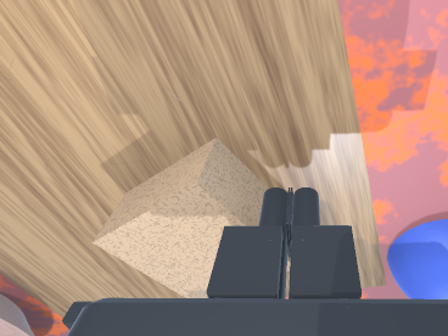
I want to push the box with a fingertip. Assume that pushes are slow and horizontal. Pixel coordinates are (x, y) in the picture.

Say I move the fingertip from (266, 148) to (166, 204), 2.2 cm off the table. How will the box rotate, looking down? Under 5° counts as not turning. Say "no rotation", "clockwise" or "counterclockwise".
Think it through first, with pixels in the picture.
In the picture, it goes mostly left.
The center of mass is at (206, 228). Projected to the push's height, it's at (203, 239).
The push's line passes above the center of mass.
Pushing left, above the center of mass, turns it counterclockwise.
Answer: counterclockwise
